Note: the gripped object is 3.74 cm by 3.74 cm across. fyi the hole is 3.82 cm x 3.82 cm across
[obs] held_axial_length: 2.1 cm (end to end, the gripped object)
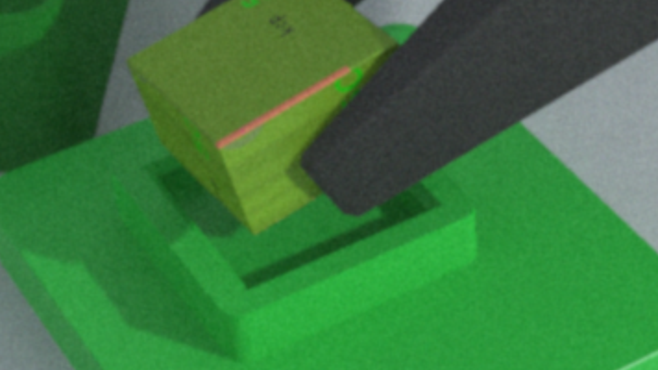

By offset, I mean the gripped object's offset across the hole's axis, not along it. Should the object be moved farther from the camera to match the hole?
Yes
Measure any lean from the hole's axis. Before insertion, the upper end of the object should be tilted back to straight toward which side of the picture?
Right
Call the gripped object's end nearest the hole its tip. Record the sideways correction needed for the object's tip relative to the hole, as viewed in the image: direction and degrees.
Left, 11°
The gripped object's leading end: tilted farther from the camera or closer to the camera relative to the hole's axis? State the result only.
closer
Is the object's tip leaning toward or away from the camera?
It's leaning toward the camera.
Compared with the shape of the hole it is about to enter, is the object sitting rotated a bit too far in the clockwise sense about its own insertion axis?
No
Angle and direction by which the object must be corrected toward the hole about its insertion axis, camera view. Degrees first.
2° clockwise
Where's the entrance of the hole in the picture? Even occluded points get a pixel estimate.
(289, 185)
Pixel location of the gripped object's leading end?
(292, 138)
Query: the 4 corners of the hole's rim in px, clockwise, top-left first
(154, 168), (328, 98), (428, 203), (247, 281)
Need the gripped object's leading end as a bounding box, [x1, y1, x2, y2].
[165, 51, 423, 234]
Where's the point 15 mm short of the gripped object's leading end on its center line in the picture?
(268, 76)
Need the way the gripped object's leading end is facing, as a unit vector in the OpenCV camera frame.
[0.22, 0.73, 0.65]
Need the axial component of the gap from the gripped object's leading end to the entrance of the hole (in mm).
12.0
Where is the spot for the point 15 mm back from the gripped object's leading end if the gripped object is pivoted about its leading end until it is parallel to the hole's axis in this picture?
(284, 74)
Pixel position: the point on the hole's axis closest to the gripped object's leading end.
(284, 136)
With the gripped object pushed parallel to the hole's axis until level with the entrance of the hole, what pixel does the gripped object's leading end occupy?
(297, 187)
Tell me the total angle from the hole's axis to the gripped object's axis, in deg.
11
